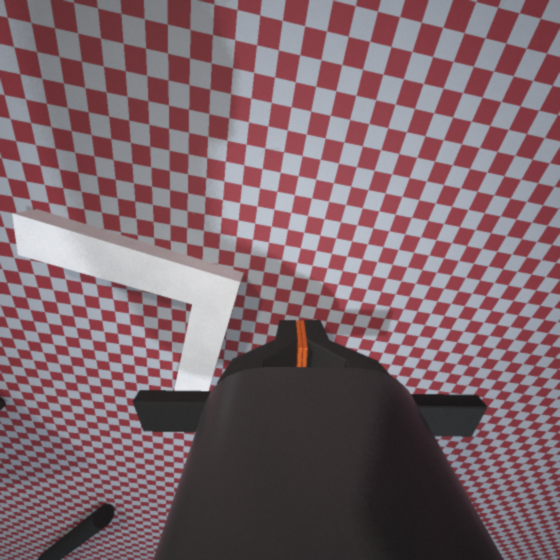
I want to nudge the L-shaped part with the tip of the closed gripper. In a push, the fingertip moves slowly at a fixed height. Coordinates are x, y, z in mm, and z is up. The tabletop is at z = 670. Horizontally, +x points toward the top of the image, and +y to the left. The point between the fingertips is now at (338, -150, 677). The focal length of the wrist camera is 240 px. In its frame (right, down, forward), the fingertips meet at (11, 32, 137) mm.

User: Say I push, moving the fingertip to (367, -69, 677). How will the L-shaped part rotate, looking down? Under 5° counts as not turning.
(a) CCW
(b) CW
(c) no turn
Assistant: a

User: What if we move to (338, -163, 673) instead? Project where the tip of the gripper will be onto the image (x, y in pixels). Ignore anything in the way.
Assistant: (322, 331)

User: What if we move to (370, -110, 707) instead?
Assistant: (208, 315)

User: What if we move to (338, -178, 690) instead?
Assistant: (355, 352)

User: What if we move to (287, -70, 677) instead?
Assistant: (176, 395)
